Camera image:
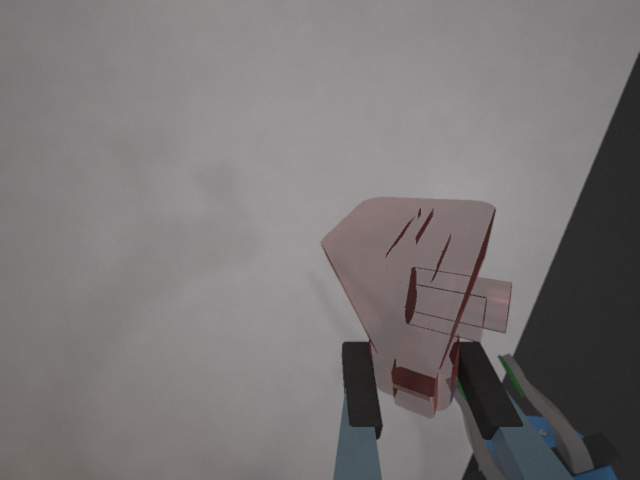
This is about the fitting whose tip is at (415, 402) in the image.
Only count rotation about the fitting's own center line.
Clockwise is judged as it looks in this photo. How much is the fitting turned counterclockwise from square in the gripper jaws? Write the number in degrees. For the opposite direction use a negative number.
-31

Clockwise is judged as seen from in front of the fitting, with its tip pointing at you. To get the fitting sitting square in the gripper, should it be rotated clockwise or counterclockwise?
clockwise

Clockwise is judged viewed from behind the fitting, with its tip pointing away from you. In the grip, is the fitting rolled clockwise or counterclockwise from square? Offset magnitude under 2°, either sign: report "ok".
clockwise

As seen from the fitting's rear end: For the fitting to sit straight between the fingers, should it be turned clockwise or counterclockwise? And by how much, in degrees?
counterclockwise, 31°
